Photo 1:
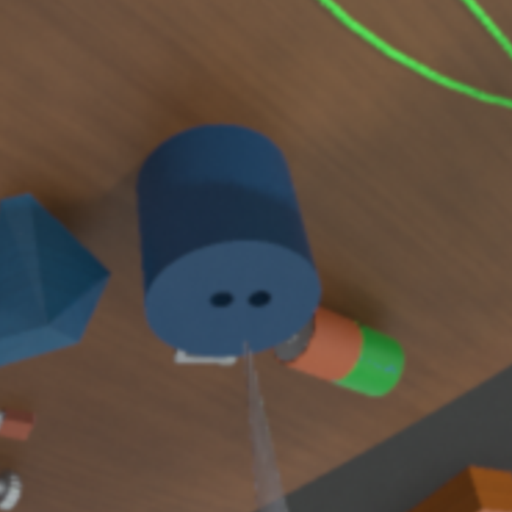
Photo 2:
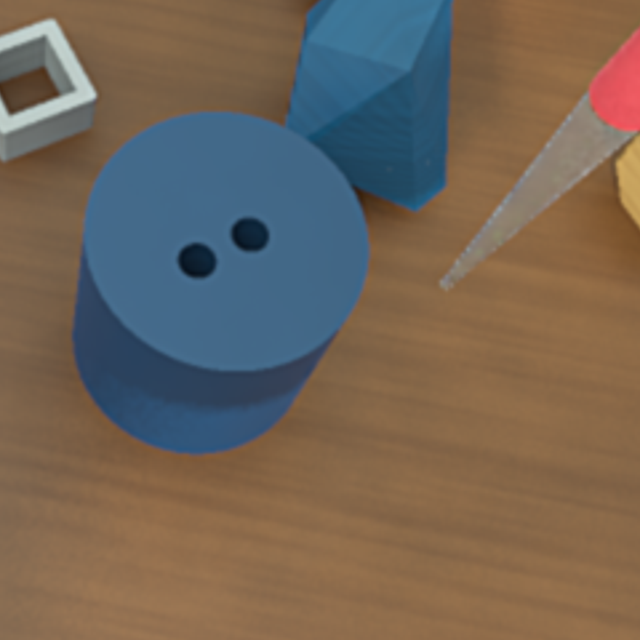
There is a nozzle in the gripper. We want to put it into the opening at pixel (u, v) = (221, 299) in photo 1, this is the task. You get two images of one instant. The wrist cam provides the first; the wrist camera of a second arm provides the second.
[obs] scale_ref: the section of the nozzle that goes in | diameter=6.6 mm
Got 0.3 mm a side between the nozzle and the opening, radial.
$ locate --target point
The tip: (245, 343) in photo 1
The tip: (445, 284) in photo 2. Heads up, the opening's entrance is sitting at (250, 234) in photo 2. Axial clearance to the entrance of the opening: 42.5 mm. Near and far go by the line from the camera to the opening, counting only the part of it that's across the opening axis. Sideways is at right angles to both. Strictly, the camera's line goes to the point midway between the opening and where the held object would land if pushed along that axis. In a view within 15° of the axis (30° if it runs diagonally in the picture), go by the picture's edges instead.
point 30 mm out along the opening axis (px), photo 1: (235, 383)
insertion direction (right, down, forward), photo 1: [-0.14, -0.70, 0.70]
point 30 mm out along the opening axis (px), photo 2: (281, 153)
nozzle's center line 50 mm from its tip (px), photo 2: (614, 109)
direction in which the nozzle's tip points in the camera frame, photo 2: [-0.11, 0.43, 0.90]
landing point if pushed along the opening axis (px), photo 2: (369, 382)
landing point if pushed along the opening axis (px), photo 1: (223, 215)
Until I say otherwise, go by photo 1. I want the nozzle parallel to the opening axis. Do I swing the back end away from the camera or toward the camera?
away
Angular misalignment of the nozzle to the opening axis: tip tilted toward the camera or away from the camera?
away
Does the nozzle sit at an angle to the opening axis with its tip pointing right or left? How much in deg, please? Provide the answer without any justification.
right, 1°
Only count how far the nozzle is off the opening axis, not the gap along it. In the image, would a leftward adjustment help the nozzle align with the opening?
Yes
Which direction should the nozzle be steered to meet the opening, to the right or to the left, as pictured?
It should be steered to the left.
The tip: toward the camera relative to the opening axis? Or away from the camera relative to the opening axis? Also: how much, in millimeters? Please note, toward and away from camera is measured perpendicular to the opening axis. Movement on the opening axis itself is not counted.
toward, 33.3 mm
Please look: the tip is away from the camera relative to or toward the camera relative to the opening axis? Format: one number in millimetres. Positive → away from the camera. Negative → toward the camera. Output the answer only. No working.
-33.3
